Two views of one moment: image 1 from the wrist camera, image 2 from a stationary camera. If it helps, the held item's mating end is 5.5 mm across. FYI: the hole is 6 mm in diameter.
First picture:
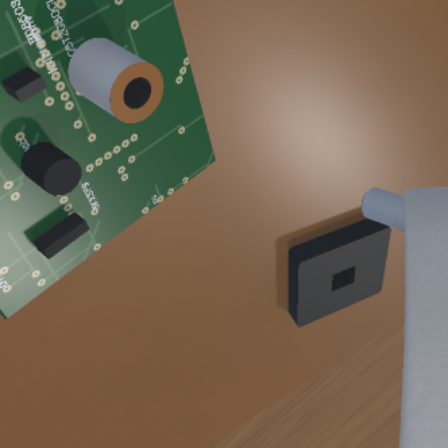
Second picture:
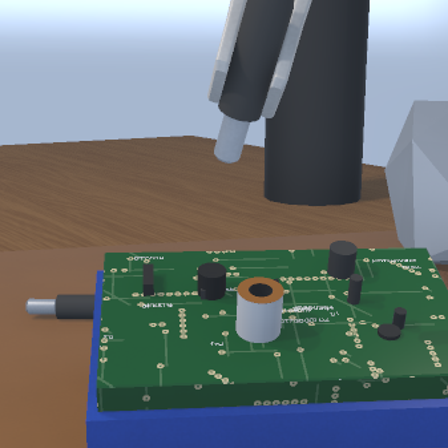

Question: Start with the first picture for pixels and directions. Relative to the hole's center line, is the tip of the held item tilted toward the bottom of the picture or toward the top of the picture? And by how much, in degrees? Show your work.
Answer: Tip at x=368, y=201
10 mm back along its center line: x=415, y=217
If it were straight, that would be at x=414, y=228
The difference has a component of 9.7 px toward the top of the picture
At about 6.02 px/mm, that's 9.7 / 6.02 = 1.6 mm
Its rear end leans asin(1.6 / 10) = 9° that way, so its tip points toward the bottom of the picture
Answer: Down, 9°
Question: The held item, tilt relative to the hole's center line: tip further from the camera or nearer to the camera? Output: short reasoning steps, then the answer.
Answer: If it were straight, the held item would be seen about 64° from end-on
It's seen about 56° from end-on
Its rear end leans 64 - 56 = 8° nearer to the camera, so its tip points further from the camera
Answer: Further
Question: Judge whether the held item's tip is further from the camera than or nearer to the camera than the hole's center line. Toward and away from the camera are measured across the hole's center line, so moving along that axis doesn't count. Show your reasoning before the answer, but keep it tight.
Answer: The first picture: tip at x=368, y=201, hole at x=137, y=93
The second picture: tip at x=225, y=158, hole at x=260, y=290
Let g be the gap along the axis, d the offset away from the first picture's camera, and s the offset downward in the first picture
s ≈ -4.7 mm
In the first picture it looks 41.0 mm out along the axis: 0.7 g + 0.72 d + 0.02 s = 41.0
In the second picture it looks 26.7 mm out along the axis: 0.83 g - 0.38 d + 0.42 s = 26.7
Solving: g = 42.0 mm, d = 16.3 mm
Answer: Further
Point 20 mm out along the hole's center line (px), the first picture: x=214, y=140
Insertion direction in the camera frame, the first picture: [-0.77, -0.48, 0.42]
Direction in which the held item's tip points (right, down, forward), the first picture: [-0.78, -0.30, 0.55]
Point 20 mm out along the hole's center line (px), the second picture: x=265, y=219
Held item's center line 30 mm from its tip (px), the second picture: x=265, y=21
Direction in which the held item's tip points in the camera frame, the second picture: [-0.27, 0.80, 0.54]
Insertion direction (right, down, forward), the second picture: [-0.05, 0.84, 0.54]
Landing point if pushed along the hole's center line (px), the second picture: x=220, y=322
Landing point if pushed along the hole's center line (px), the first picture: x=203, y=104
